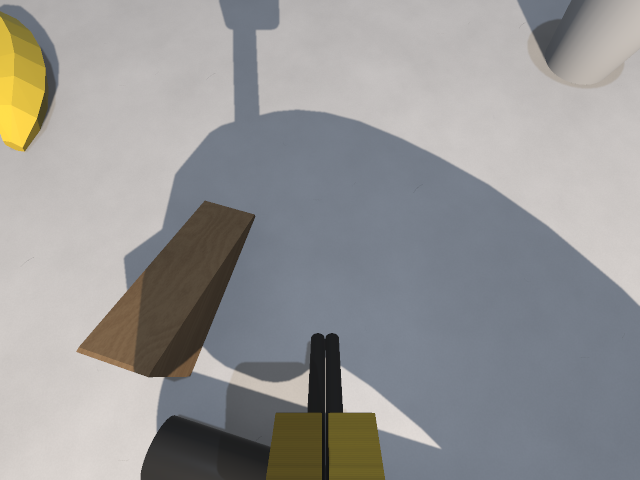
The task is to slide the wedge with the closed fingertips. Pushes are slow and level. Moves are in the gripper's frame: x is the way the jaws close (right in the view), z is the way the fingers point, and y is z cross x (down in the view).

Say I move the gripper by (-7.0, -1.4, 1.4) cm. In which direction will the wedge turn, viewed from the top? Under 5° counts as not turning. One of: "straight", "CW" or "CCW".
straight

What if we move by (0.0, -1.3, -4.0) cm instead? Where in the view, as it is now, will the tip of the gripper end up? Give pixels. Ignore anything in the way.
(325, 383)

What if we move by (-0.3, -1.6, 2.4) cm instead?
(319, 284)

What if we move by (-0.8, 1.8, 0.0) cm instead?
(310, 367)

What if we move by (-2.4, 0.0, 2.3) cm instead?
(280, 311)
